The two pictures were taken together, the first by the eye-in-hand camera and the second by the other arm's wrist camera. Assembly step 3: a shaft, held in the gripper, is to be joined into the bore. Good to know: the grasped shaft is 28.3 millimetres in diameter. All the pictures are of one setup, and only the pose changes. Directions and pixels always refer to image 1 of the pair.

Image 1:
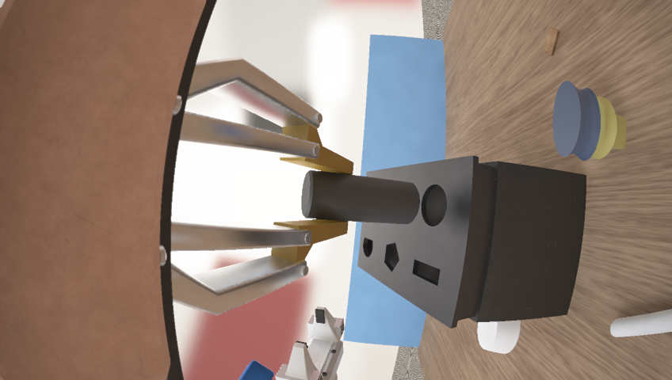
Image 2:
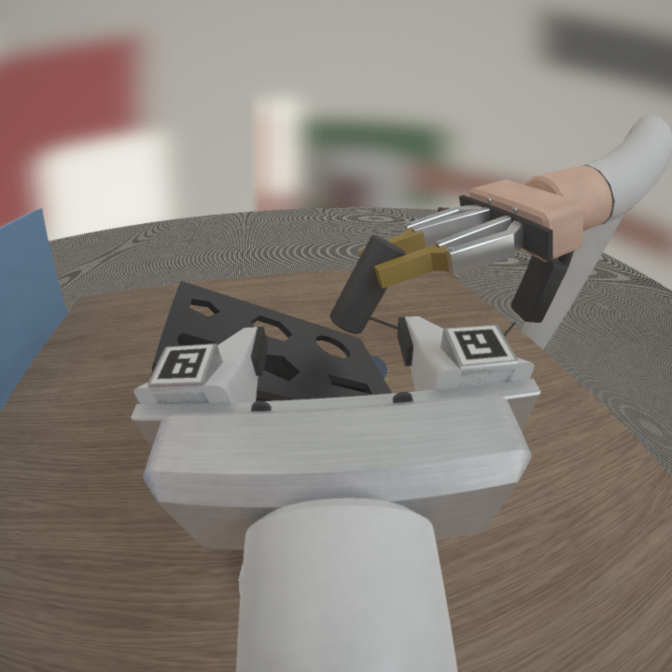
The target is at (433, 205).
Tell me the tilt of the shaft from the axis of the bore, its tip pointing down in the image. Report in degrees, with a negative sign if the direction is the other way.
0
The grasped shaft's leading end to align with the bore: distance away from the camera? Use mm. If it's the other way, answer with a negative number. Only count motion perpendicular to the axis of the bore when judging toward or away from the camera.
0.0
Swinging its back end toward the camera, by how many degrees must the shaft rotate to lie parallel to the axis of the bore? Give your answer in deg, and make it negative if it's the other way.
0
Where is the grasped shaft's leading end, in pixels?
(408, 203)
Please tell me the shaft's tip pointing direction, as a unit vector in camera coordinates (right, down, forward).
[0.95, 0.10, 0.29]

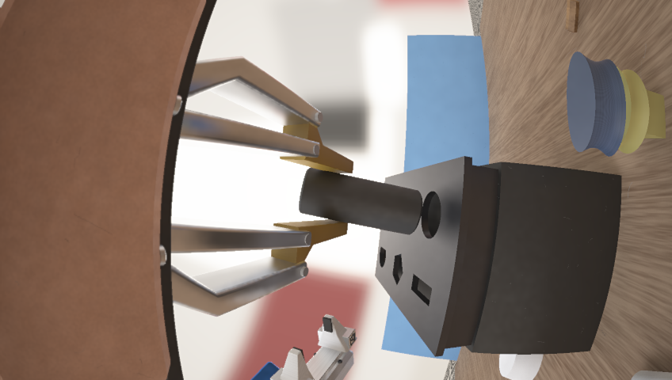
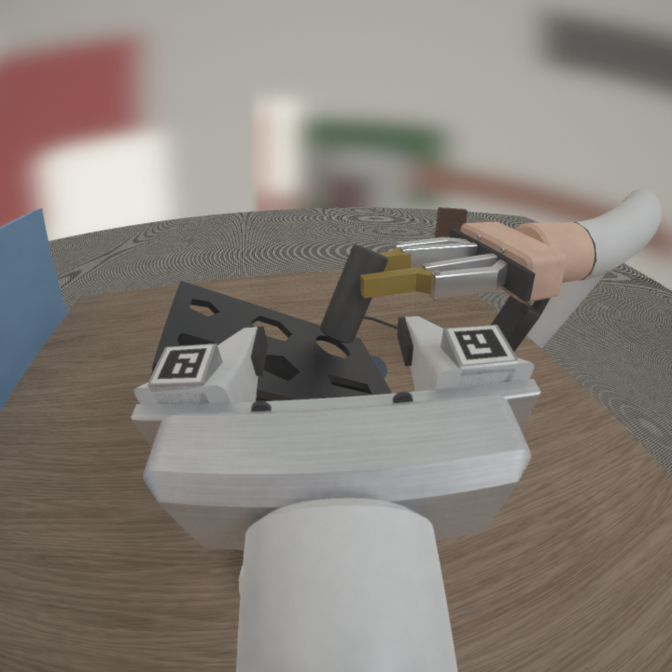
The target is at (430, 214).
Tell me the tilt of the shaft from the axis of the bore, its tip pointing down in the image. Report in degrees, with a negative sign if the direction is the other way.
+7
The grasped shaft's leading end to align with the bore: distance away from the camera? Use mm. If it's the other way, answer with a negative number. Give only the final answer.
-2.3
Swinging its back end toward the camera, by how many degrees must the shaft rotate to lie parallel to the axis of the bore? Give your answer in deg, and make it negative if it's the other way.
+3
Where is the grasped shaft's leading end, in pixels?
(414, 212)
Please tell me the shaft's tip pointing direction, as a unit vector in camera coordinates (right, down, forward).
[0.98, 0.20, 0.01]

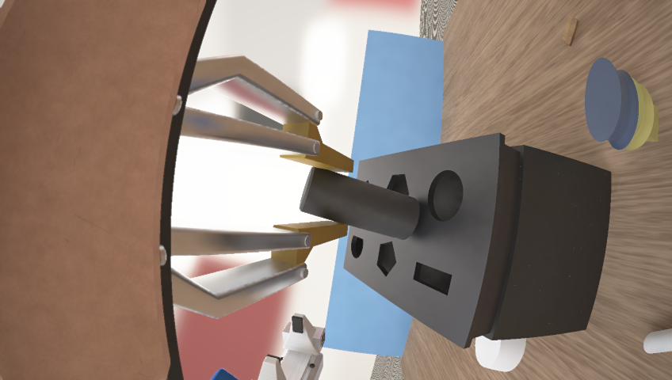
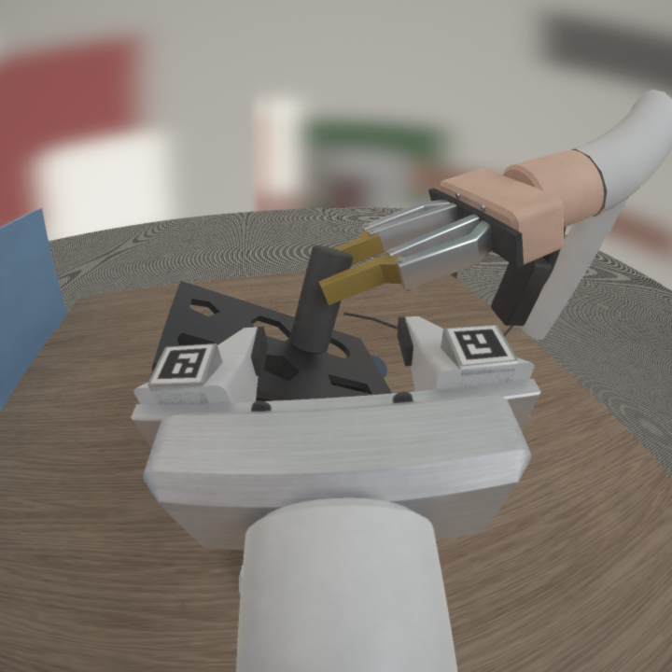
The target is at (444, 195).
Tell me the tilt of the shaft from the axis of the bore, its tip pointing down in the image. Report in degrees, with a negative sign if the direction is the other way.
+8
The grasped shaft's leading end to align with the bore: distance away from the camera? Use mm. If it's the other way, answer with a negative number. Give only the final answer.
-26.2
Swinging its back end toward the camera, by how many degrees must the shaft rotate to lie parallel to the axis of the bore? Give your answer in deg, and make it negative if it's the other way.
+10
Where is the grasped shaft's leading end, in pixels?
(409, 219)
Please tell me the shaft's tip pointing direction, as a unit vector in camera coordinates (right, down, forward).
[0.94, 0.29, 0.18]

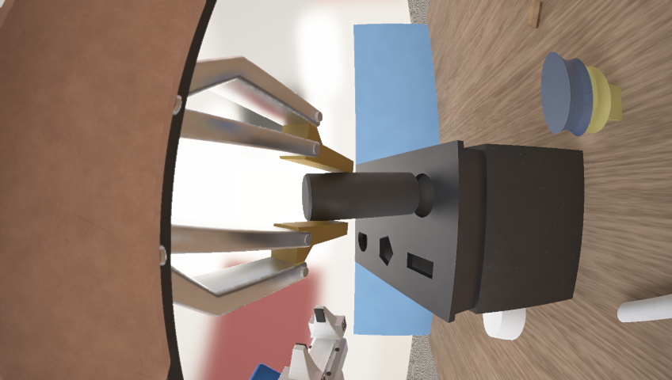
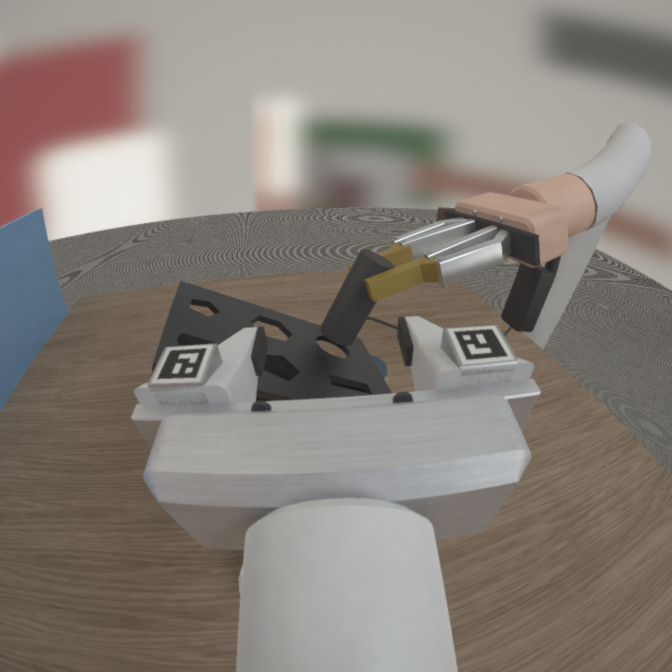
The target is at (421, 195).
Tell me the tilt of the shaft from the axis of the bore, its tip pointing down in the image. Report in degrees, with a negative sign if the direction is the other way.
-2
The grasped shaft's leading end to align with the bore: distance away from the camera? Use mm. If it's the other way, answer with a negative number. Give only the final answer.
-1.5
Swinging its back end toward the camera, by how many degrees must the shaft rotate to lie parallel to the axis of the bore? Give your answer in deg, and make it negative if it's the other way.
+1
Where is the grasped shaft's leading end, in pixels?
(409, 193)
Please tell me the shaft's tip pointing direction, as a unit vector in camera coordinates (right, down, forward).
[0.96, -0.03, 0.28]

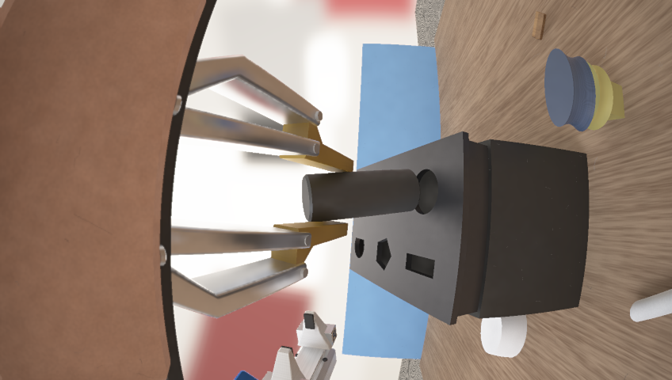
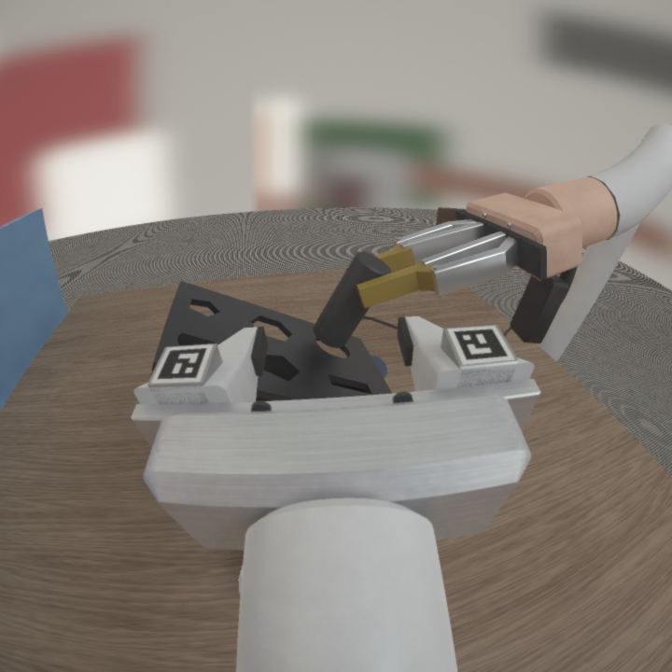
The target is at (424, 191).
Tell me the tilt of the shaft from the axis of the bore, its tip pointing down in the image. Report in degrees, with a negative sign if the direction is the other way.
-10
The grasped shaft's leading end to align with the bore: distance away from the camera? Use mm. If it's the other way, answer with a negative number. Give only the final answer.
-7.2
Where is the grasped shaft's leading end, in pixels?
(409, 189)
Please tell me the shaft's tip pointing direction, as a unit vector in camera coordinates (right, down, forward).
[0.96, -0.07, 0.28]
